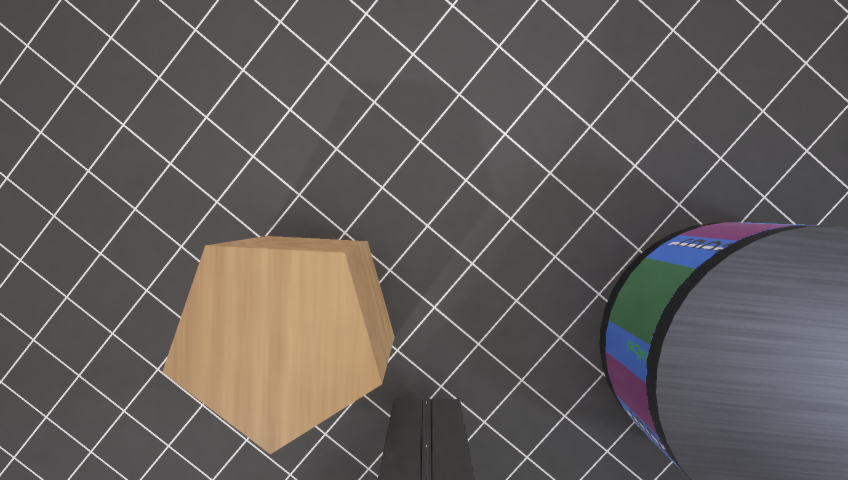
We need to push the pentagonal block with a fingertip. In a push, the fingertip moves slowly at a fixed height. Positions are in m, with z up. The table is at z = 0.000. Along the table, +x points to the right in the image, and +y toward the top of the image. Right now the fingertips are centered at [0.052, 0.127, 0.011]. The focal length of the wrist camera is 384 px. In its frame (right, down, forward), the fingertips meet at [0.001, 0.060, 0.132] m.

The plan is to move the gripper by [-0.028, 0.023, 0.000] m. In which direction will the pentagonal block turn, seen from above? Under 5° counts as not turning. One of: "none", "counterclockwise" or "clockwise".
none

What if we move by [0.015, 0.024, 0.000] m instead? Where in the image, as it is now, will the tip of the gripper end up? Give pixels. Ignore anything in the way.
[471, 348]

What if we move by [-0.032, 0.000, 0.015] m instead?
[322, 441]

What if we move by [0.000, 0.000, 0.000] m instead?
[428, 415]
